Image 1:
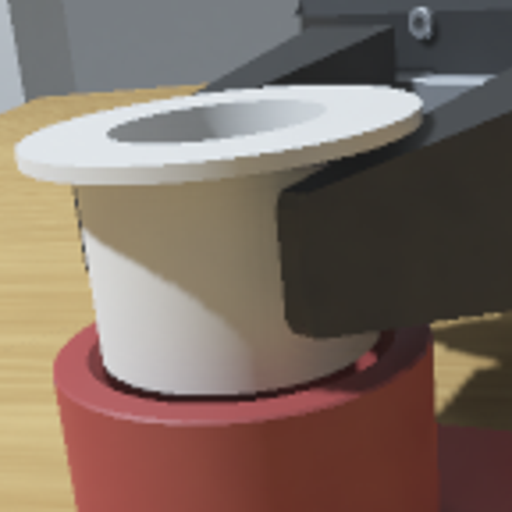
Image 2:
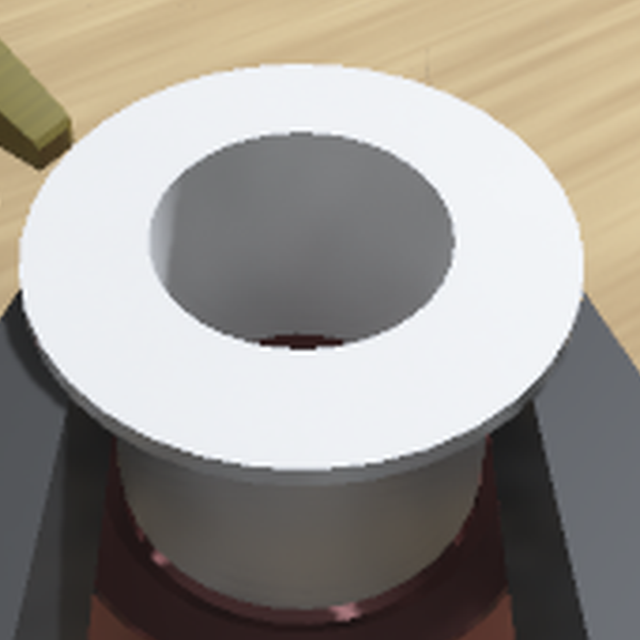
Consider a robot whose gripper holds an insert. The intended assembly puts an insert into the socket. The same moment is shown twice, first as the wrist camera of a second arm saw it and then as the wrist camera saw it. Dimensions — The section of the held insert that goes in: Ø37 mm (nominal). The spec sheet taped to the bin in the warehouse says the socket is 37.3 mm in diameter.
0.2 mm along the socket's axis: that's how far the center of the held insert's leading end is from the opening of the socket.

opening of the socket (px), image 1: (239, 338)
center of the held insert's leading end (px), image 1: (239, 337)
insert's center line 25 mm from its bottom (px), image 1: (219, 152)
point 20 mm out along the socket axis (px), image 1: (223, 193)
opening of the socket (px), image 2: (301, 438)
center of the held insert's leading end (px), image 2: (300, 437)
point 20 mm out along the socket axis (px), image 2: (301, 302)
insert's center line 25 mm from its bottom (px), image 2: (301, 262)
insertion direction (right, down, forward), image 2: [0.00, 0.83, 0.55]
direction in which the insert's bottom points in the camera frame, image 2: [0.00, 0.83, 0.55]
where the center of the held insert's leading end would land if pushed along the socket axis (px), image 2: (300, 438)
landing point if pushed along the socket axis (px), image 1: (239, 338)
